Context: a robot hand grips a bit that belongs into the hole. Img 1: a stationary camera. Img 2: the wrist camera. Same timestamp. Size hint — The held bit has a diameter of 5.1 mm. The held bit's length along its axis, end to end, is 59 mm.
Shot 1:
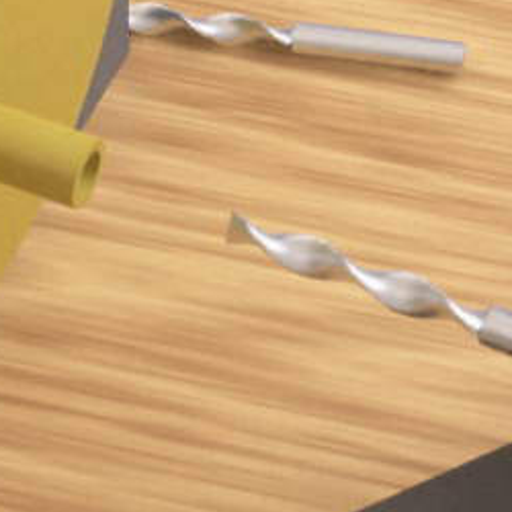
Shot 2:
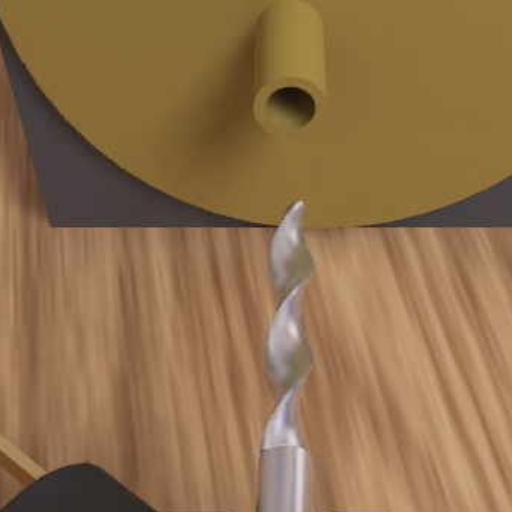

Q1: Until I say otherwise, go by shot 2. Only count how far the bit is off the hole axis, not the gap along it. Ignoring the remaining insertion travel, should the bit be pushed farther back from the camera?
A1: No.

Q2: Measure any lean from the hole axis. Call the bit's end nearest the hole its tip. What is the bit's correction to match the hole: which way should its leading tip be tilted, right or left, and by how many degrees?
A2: Left, 2 degrees
